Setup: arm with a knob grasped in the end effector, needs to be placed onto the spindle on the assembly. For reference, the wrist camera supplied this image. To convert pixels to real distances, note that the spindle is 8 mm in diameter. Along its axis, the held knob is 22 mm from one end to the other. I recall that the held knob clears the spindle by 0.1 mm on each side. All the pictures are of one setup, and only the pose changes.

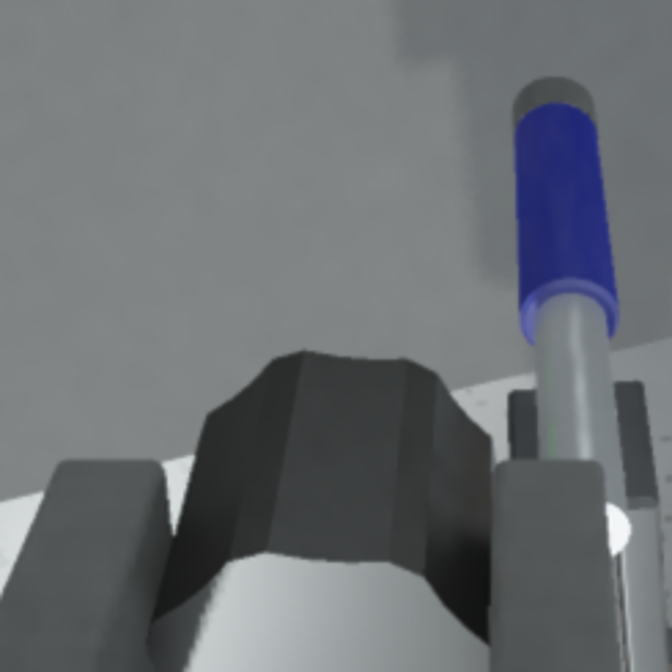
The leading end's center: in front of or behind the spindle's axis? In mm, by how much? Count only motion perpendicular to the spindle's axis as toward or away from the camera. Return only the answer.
9.7 mm in front

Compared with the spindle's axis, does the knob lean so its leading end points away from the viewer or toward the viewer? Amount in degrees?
1° toward

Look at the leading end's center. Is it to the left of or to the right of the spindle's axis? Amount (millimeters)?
21.4 mm left

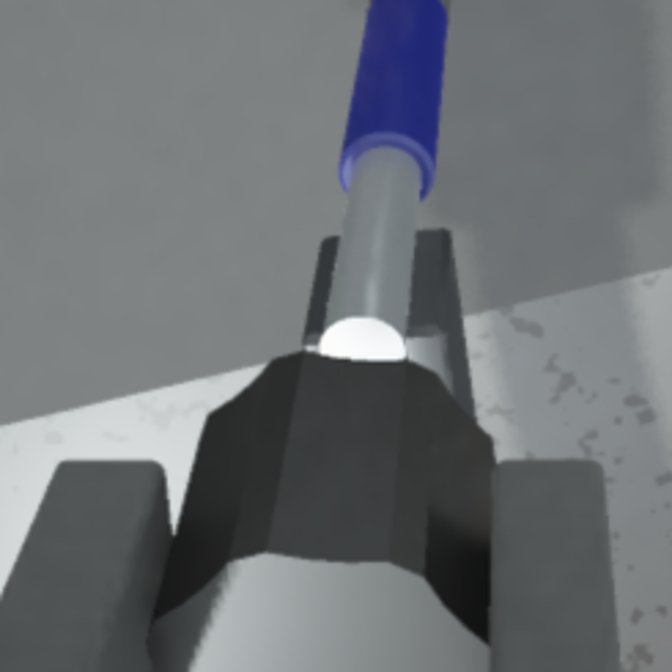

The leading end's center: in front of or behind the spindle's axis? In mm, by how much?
0.0 mm

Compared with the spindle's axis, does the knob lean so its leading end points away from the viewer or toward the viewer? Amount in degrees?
0°

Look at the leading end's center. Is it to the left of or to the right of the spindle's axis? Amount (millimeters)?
0.0 mm

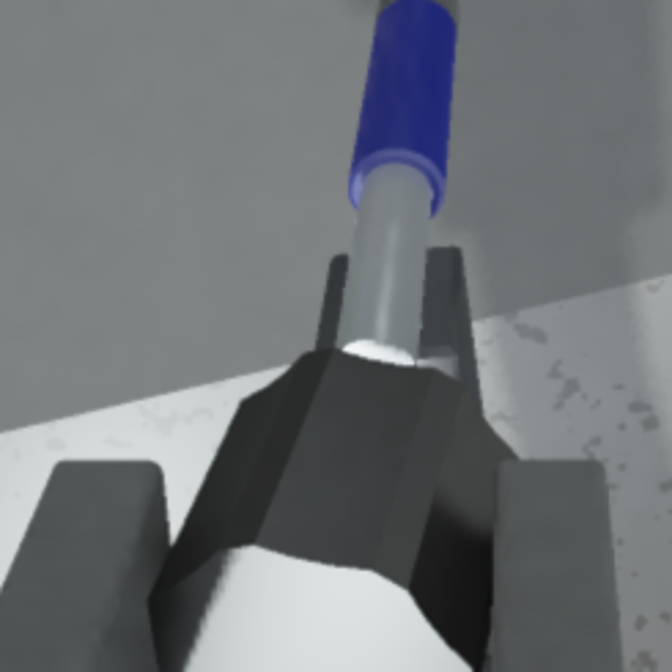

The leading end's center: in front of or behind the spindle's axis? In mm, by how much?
0.9 mm in front

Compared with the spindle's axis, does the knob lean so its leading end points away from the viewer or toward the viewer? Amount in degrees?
1° toward

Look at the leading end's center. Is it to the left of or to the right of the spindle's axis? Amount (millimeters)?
1.1 mm right

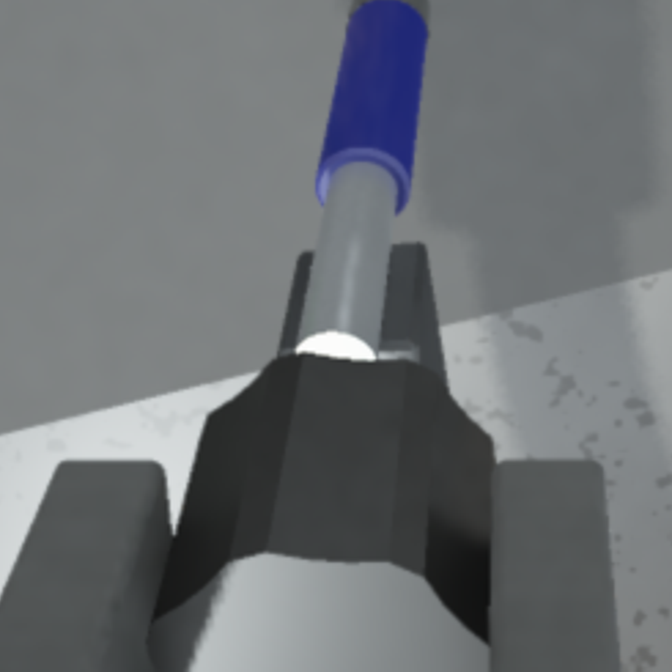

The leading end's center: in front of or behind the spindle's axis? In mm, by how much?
2.8 mm in front

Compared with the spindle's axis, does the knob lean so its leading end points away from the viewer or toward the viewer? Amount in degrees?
0°

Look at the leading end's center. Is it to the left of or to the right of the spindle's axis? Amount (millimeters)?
2.4 mm right

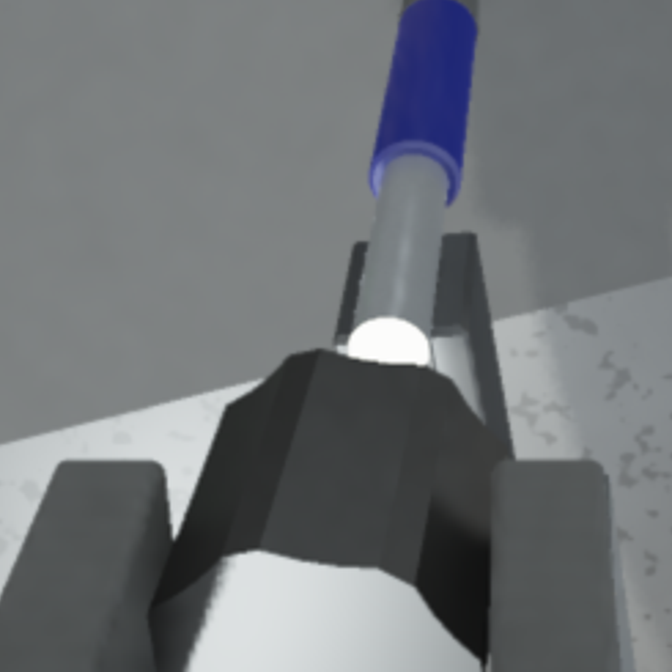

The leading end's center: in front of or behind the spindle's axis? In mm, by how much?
4.7 mm in front

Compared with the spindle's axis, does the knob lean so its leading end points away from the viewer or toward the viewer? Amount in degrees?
1° toward

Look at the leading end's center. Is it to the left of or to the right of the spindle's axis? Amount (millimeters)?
0.7 mm left

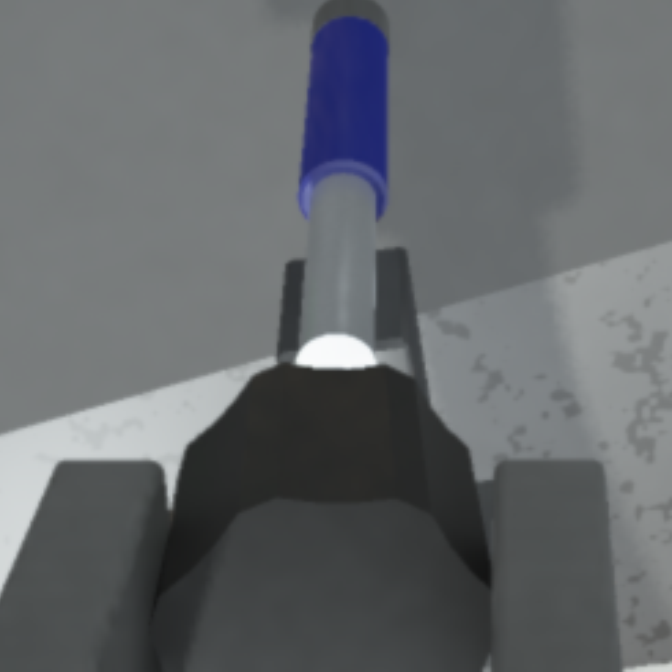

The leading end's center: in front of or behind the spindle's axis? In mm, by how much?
6.6 mm in front

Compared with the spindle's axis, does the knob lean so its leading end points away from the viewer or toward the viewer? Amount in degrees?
15° away

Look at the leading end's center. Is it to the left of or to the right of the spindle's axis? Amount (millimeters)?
0.3 mm left

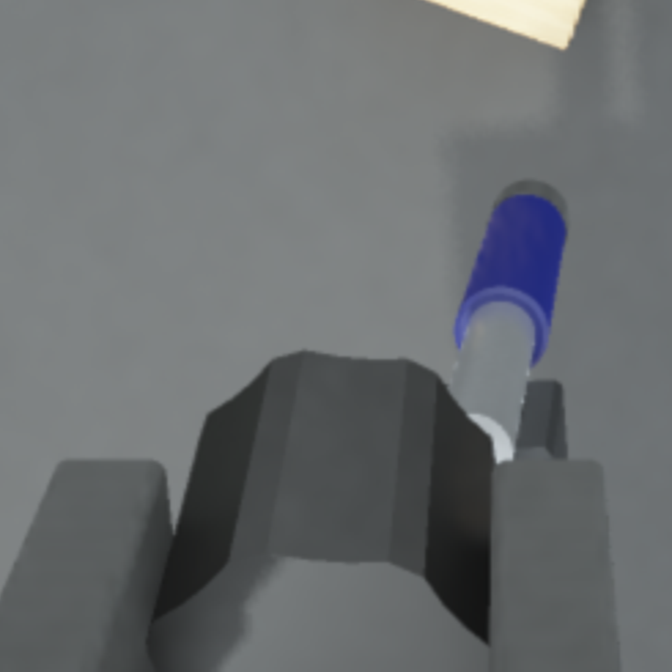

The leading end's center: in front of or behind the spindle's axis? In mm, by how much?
2.0 mm in front

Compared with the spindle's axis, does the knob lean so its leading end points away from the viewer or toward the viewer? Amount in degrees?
16° toward

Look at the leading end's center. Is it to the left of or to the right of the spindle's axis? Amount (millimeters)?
10.5 mm left

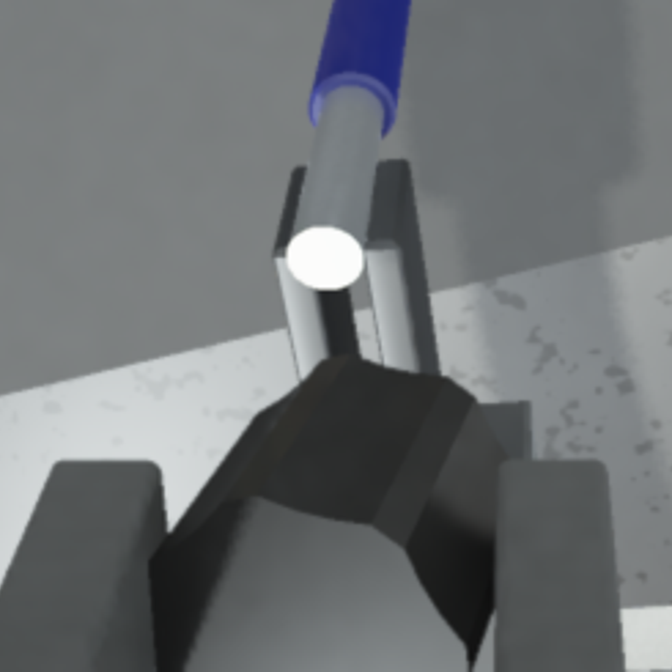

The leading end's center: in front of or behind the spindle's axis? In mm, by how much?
1.5 mm in front

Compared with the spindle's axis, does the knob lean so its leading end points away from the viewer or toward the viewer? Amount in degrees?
10° away

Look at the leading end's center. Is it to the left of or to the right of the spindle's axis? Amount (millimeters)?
8.9 mm right
